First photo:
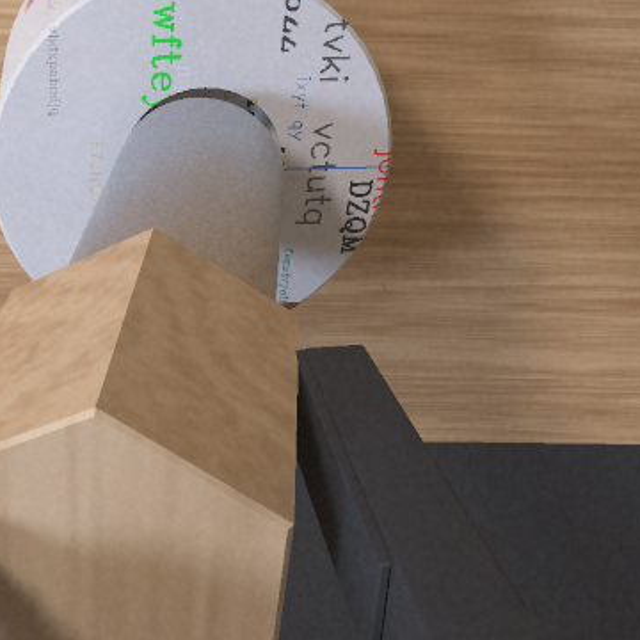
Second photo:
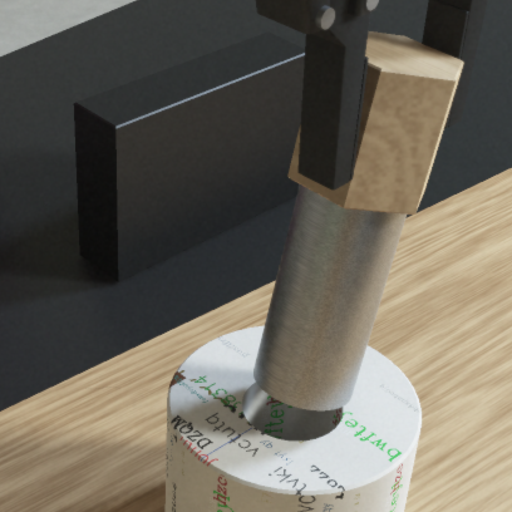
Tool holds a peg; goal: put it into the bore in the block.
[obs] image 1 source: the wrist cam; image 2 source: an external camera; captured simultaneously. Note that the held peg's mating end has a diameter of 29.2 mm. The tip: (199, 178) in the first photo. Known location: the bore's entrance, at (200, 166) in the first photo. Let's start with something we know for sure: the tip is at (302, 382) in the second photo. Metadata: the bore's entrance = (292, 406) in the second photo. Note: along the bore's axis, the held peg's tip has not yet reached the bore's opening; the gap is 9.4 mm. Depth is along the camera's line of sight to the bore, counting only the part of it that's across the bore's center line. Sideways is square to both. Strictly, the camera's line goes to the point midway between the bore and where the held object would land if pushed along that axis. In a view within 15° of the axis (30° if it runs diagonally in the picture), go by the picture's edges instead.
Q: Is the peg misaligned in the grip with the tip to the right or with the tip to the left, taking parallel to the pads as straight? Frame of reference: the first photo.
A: right

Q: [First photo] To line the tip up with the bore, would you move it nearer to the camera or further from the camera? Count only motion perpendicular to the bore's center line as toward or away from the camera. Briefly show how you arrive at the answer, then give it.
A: The first photo: tip at (199, 178), bore at (200, 166)
The second photo: tip at (302, 382), bore at (292, 406)
Let g be the gap along the axis, d the offset away from the first photo's camera, and s the offset to the right in the first photo
s ≈ -1.0 mm
In the first photo it looks 1.8 mm out along the axis: 0.39 g + 0.92 d + 0.01 s = 1.8
In the second photo it looks 7.2 mm out along the axis: 0.75 g + 0.23 d - 0.62 s = 7.2
Solving: g = 9.4 mm, d = -2.0 mm
Answer: further

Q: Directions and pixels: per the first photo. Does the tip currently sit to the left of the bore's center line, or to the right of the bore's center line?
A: left
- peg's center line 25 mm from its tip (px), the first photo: (183, 240)
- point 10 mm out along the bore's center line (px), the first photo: (208, 187)
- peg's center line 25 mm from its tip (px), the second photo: (323, 306)
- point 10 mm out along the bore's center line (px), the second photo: (295, 380)
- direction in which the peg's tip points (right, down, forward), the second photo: [-0.20, 0.85, 0.49]
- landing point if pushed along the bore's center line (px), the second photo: (300, 406)
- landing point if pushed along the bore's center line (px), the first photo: (192, 159)

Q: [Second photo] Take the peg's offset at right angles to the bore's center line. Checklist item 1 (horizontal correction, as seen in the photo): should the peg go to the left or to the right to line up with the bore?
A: Left

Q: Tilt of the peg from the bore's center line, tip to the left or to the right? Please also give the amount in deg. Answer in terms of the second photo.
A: 8 degrees left
